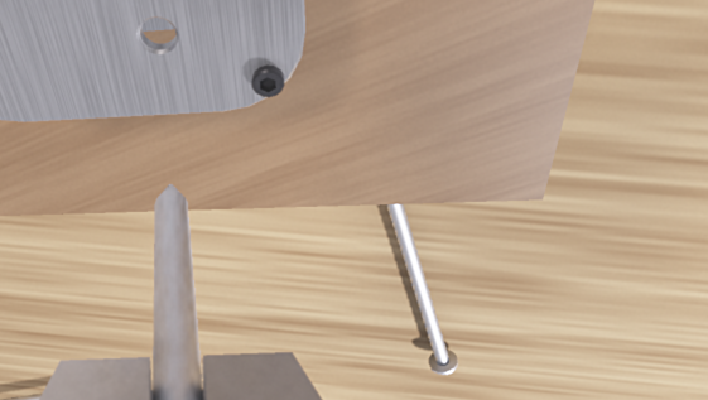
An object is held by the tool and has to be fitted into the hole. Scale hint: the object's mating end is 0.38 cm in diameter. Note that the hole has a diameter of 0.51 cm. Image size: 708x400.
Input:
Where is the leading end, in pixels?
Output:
(170, 186)

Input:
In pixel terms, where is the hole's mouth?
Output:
(157, 35)

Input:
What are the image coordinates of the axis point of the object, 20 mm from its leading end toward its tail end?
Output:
(173, 269)

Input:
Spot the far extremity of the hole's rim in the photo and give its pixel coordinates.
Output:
(154, 51)

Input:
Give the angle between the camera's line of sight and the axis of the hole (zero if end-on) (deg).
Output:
32.2

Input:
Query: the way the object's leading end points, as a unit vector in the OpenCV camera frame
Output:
[-0.03, -0.46, 0.89]

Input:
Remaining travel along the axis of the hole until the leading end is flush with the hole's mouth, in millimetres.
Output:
26.0 mm

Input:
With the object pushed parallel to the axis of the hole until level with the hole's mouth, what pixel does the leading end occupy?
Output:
(193, 64)

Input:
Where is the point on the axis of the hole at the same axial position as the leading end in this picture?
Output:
(127, 155)

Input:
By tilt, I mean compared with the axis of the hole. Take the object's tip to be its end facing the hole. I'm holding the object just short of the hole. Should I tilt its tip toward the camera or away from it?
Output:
Toward the camera.

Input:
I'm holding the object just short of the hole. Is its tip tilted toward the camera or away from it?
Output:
Away from the camera.

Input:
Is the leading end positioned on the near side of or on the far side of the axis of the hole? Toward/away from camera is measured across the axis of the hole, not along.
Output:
far side

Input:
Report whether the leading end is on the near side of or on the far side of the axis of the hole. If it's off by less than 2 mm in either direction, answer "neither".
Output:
far side

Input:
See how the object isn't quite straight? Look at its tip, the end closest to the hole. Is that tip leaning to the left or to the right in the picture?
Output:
Left
